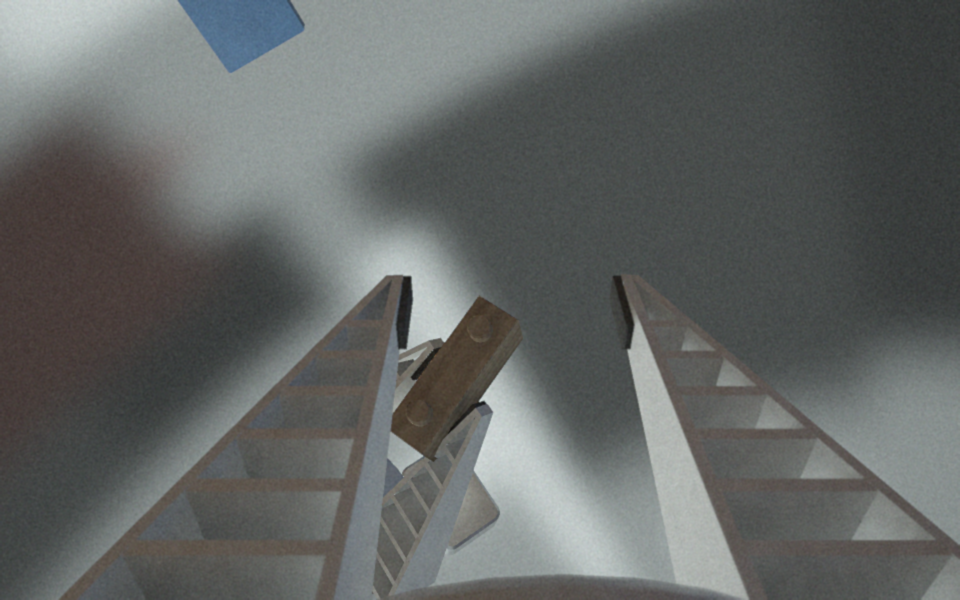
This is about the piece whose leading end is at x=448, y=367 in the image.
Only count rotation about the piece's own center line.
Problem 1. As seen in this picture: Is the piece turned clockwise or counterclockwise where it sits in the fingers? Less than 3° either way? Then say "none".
counterclockwise
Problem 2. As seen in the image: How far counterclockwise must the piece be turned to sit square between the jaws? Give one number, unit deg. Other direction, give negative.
-20
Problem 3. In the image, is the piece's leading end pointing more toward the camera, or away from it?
toward
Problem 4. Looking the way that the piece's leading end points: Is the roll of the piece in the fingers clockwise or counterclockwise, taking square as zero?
clockwise
